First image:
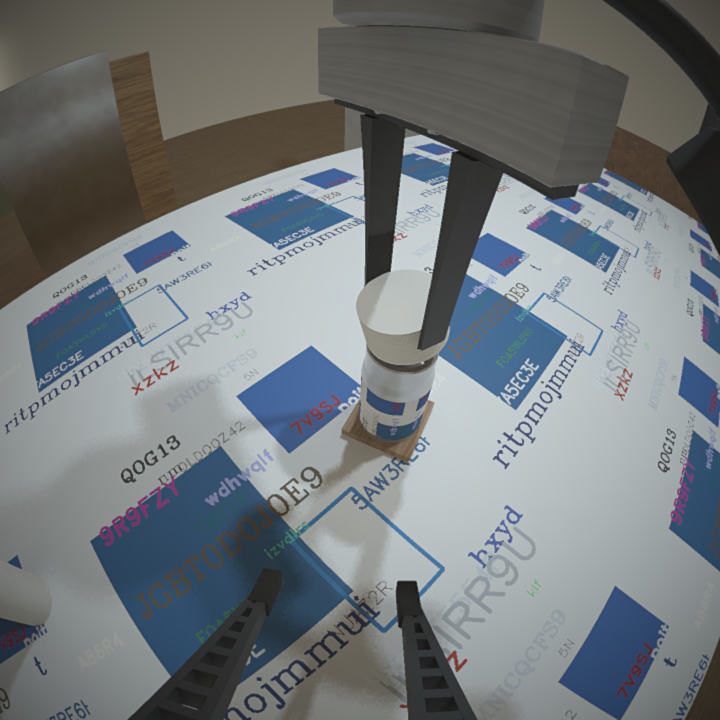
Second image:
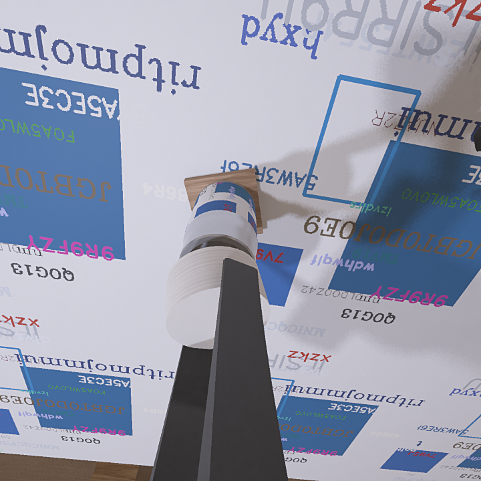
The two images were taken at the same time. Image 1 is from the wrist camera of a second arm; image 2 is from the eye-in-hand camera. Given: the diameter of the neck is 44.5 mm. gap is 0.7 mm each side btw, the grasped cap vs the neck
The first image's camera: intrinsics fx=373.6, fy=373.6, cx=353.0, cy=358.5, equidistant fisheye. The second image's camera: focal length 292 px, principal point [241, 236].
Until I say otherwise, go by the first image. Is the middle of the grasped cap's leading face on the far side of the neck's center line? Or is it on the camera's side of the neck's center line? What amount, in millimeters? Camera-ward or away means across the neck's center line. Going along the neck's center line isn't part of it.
Far side, 1 mm
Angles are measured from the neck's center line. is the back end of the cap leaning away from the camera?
no
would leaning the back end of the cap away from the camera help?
yes
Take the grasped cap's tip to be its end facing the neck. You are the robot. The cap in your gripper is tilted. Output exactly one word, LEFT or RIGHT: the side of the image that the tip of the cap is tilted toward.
RIGHT
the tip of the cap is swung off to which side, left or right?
right
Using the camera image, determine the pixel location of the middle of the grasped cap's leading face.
[407, 331]
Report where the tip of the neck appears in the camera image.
[403, 344]
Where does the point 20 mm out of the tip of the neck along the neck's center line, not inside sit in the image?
[407, 320]
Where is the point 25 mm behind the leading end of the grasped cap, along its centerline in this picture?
[401, 300]
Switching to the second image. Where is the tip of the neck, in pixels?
[217, 268]
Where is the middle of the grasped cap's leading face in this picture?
[213, 279]
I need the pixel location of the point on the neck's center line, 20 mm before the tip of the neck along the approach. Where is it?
[214, 291]
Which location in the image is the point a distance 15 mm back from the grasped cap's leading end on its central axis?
[217, 302]
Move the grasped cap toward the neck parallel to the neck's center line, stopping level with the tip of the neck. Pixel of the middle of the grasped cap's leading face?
[215, 267]
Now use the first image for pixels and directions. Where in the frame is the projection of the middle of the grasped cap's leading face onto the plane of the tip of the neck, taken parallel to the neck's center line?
[404, 344]
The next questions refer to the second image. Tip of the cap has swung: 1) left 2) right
1
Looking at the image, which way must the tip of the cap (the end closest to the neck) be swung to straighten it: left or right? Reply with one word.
right
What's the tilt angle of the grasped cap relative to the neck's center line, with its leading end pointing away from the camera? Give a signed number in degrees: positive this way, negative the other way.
-8
